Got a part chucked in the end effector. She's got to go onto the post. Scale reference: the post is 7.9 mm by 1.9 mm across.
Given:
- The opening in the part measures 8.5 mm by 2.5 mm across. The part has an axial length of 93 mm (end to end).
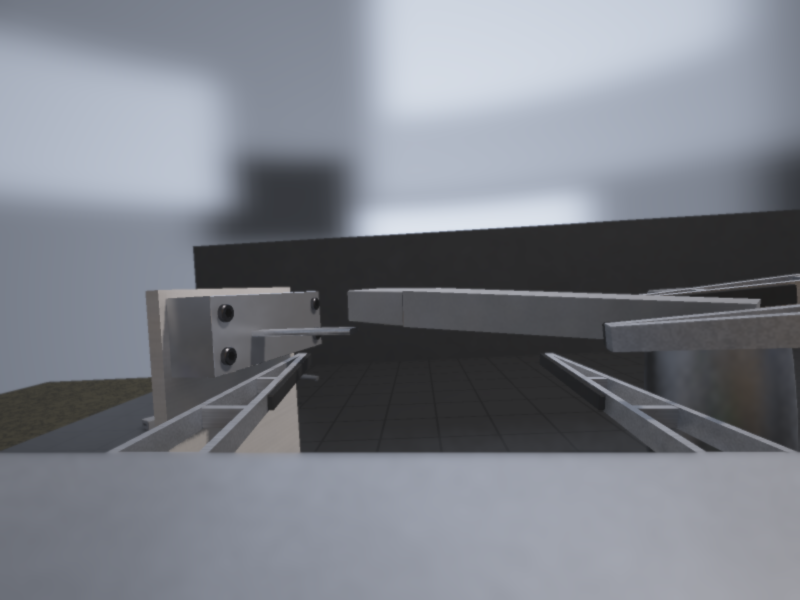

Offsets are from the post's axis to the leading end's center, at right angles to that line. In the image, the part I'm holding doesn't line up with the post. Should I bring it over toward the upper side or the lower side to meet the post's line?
lower

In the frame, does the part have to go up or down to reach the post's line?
It has to go down in the frame.

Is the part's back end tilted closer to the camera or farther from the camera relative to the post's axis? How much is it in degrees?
28.1° closer

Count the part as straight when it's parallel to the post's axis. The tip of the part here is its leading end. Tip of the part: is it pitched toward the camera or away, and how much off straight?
Away, 28.1°

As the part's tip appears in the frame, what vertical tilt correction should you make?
Tip tilted down

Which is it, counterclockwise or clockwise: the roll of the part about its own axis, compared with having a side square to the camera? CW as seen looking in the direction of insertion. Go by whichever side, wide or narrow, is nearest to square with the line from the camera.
counterclockwise

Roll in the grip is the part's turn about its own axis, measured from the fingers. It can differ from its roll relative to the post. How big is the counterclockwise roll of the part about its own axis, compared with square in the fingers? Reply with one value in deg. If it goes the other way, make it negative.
-0.8

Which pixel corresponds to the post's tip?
(354, 330)

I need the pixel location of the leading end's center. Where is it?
(366, 304)

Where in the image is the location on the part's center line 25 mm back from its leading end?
(426, 306)

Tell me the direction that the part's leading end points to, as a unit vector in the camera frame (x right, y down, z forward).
[-0.72, -0.02, 0.69]

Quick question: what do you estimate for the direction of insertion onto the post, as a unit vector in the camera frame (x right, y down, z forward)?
[-0.96, 0.04, 0.27]

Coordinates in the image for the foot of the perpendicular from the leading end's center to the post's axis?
(368, 330)

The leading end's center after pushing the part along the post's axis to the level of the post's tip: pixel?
(351, 304)

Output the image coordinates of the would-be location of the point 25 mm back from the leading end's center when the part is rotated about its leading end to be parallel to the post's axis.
(444, 300)
